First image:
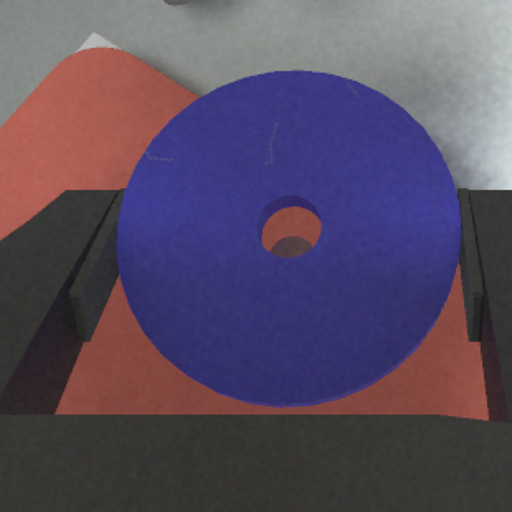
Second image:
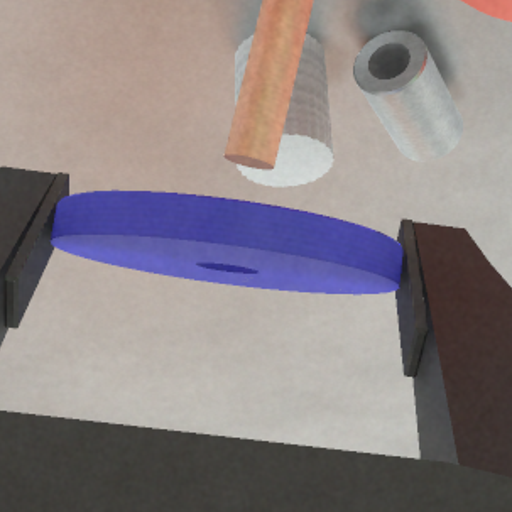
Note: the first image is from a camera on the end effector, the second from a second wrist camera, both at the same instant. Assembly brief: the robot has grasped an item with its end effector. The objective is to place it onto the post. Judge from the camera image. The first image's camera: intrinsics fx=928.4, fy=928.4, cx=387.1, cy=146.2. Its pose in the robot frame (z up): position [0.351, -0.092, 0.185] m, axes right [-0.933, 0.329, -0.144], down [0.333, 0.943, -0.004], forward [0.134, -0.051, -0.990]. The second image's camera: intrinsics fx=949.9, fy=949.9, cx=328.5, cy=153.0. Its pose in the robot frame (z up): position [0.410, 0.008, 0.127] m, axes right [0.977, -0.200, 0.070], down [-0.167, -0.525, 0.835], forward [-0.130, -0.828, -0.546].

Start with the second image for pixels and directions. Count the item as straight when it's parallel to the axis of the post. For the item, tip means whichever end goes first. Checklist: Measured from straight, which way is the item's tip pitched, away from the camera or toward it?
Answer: The tip is pitched 2° away from the camera.

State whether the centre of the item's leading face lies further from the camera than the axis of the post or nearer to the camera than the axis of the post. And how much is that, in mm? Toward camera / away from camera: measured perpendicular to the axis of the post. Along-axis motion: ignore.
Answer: Further, 0.6 mm

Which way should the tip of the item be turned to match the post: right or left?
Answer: Right
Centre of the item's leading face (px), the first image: (293,236)
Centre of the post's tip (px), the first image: (292,258)
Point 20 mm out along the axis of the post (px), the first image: (293,212)
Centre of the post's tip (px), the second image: (248,162)
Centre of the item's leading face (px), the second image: (232,229)
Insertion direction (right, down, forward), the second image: [0.21, -0.95, 0.22]
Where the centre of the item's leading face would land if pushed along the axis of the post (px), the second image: (248,163)
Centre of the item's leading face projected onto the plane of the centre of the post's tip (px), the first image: (292,254)

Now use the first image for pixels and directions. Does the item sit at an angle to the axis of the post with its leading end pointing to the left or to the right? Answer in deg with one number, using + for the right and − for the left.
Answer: 6

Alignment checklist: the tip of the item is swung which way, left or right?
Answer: right
